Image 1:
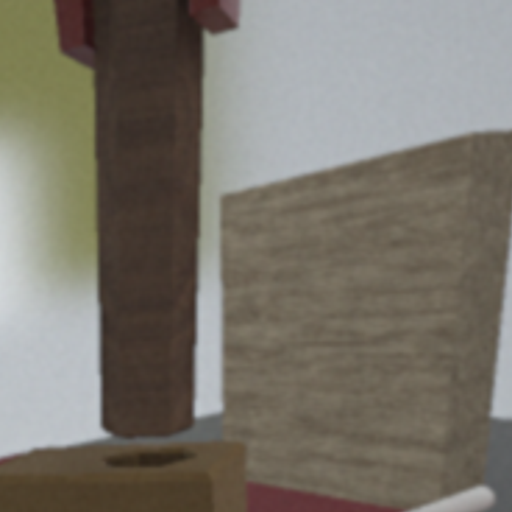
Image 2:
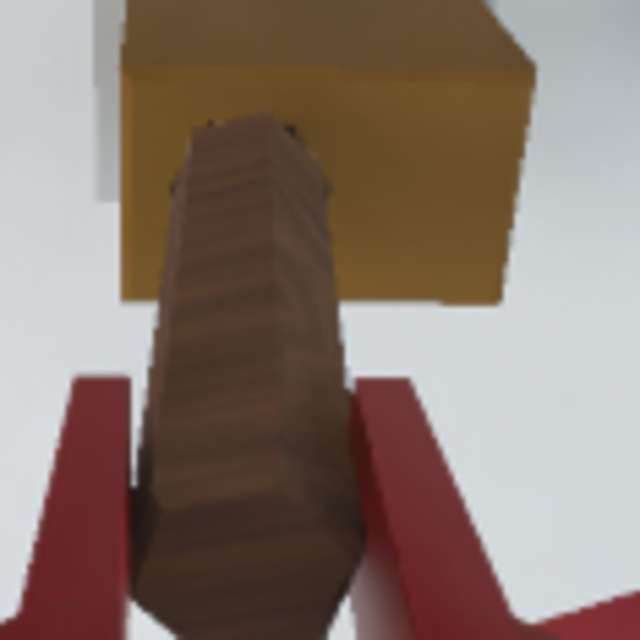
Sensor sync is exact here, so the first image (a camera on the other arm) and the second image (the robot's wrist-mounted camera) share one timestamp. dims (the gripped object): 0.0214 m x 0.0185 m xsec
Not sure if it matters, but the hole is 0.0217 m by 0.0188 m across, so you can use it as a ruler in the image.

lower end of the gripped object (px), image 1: (147, 431)
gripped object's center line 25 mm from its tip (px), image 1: (147, 316)
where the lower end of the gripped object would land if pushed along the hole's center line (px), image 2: (244, 163)
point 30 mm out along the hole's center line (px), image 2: (261, 273)

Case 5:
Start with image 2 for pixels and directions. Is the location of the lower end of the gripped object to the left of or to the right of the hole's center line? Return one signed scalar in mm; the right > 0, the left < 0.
-0.5
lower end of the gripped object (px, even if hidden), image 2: (246, 180)
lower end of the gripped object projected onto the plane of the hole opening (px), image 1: (148, 460)
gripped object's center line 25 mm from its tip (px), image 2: (245, 251)
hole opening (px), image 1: (148, 457)
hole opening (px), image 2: (250, 190)

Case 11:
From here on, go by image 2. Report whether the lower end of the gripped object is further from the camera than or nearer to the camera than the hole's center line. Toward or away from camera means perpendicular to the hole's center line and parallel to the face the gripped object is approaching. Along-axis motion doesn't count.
nearer

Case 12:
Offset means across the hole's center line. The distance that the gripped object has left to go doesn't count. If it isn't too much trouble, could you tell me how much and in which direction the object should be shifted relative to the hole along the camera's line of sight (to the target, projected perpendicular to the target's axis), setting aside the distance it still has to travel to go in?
4.1 mm away from the camera

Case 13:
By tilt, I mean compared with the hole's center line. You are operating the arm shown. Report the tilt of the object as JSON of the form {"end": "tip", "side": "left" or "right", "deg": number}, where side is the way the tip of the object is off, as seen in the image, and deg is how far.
{"end": "tip", "side": "right", "deg": 3}

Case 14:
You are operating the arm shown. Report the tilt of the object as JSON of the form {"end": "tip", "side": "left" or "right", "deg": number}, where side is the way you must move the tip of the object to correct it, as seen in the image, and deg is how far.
{"end": "tip", "side": "left", "deg": 3}

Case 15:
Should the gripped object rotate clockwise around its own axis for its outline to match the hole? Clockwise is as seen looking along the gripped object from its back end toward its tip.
yes

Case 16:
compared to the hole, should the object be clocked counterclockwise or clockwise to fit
clockwise
